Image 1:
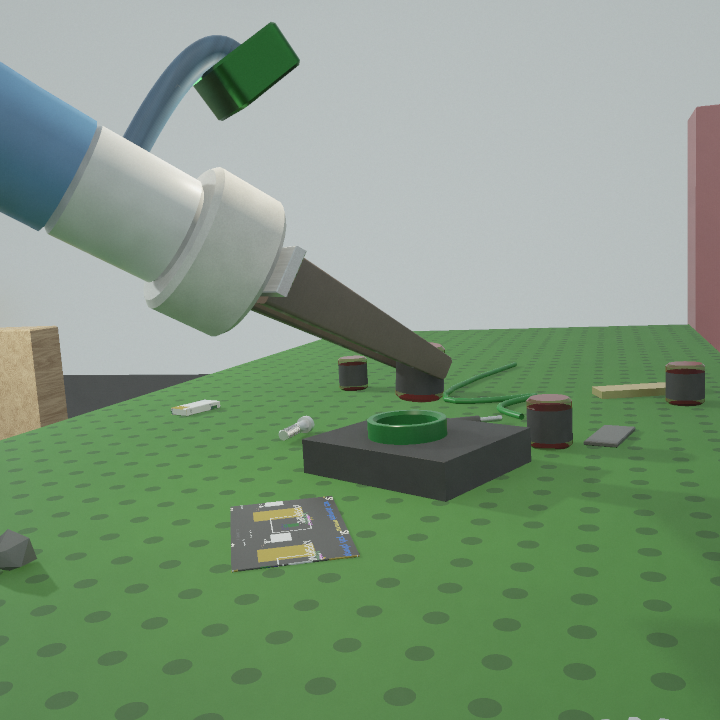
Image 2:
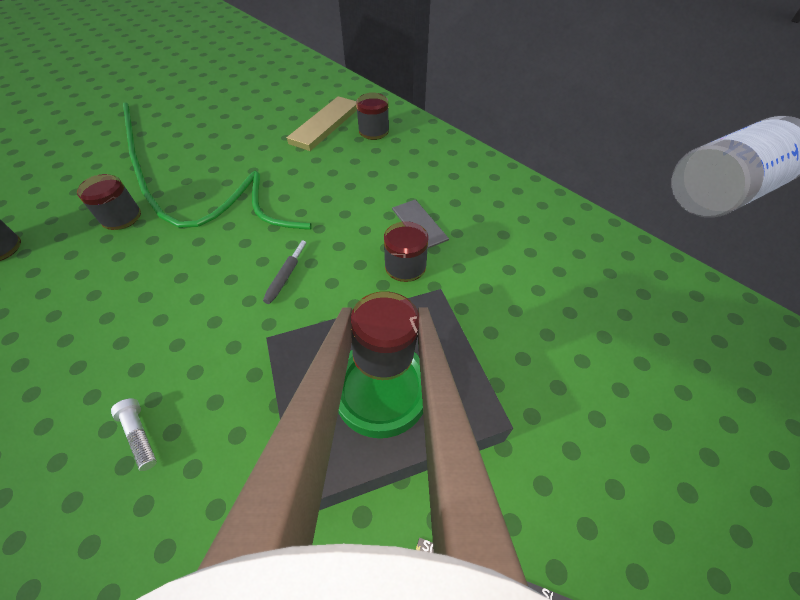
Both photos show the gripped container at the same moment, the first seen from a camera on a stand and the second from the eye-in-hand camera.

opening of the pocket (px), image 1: (406, 417)
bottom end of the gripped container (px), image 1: (419, 397)
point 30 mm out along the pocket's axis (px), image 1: (404, 367)
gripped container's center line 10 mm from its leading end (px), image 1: (419, 381)
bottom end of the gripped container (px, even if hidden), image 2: (382, 354)
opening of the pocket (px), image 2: (380, 382)
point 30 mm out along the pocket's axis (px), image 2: (378, 351)
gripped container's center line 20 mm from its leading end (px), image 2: (384, 331)
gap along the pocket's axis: 11.0 mm
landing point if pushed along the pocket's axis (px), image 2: (383, 365)
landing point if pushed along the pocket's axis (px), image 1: (420, 415)

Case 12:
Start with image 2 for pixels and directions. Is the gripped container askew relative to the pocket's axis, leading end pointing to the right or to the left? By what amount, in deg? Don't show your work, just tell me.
4° left

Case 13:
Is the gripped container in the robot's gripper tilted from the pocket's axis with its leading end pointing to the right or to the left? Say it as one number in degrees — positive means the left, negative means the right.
4

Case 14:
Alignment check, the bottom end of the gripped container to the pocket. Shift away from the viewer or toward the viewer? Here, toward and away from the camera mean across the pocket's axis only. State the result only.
toward

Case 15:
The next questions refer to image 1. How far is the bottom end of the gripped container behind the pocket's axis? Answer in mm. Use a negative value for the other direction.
3.8

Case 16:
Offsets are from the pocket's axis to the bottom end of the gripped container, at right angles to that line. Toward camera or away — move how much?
3.8 mm toward the camera.
